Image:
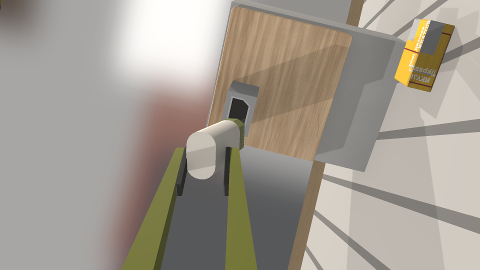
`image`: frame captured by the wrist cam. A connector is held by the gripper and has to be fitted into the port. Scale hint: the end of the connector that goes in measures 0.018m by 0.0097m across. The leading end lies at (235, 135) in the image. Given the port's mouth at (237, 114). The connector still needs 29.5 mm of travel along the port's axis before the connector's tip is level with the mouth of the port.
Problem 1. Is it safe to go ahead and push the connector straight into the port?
No. Tilt the connector's tail end 12° right and 8° away from the camera, pivoting on its leading end. Turn it 12° clockwise, as seen from its tail end. Shift the connector 2.4 mm left and 2.0 mm toward the camera. Then push it straight in.
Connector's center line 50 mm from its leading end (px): (205, 152)
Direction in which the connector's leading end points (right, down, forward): [0.25, -0.15, 0.96]
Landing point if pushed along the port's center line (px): (240, 118)
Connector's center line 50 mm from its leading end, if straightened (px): (223, 174)
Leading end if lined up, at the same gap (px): (232, 130)
